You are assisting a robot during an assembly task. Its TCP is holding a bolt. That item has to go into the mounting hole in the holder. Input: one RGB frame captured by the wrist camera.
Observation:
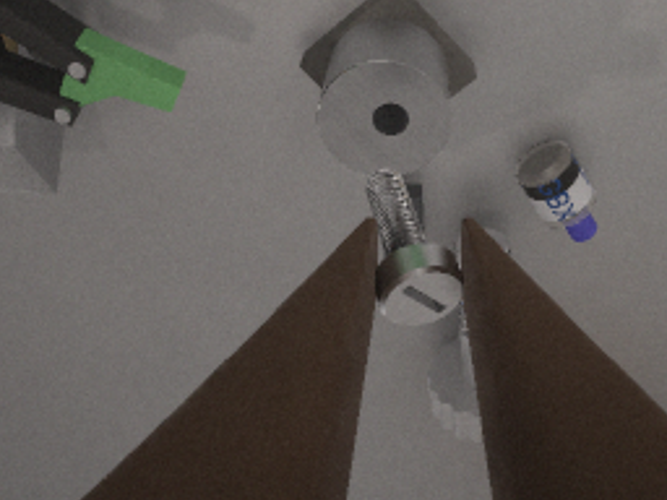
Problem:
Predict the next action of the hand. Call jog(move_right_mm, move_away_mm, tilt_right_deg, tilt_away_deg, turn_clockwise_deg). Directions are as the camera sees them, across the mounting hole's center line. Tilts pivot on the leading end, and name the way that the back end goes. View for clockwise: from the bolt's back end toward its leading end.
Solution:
jog(0.8, -0.9, -15, -6, 0)
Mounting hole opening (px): (390, 119)
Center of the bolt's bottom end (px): (383, 182)
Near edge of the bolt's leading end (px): (384, 167)
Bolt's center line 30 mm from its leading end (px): (413, 268)
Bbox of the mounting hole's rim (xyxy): [372, 103, 409, 135]
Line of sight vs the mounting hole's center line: 29 degrees
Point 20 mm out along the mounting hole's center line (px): (388, 156)
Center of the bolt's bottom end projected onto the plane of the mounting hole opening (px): (387, 121)
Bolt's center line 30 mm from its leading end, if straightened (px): (377, 258)
